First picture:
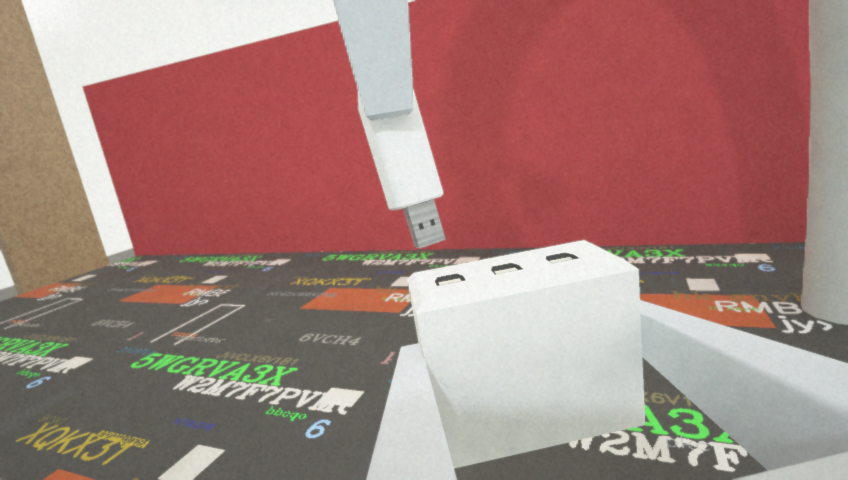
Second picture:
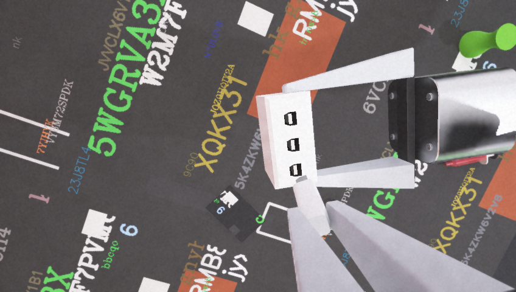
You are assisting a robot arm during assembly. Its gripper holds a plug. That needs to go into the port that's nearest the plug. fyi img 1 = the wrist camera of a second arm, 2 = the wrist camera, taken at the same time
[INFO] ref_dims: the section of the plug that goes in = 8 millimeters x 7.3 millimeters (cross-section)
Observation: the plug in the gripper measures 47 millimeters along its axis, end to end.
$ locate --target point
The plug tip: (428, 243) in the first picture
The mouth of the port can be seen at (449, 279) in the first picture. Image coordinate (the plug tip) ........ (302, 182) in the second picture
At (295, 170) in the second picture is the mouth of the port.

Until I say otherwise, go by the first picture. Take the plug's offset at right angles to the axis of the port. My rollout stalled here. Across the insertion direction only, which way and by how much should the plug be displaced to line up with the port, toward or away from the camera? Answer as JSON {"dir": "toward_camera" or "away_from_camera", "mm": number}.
{"dir": "away_from_camera", "mm": 1.2}

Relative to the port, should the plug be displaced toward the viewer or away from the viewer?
Away from the viewer

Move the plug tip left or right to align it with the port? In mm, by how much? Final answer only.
4.3 mm right

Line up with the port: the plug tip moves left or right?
right

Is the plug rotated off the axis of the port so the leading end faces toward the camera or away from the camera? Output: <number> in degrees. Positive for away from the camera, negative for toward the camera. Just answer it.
-7

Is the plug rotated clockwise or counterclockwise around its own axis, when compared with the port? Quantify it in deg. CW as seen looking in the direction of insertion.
14 degrees counterclockwise
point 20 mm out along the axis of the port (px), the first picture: (438, 212)
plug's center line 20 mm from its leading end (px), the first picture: (408, 175)
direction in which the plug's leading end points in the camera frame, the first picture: [0.29, 0.95, 0.14]
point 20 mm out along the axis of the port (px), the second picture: (304, 179)
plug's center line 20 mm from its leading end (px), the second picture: (307, 197)
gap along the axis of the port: 11.9 mm
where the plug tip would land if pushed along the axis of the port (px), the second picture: (297, 176)
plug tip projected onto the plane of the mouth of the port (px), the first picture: (434, 282)
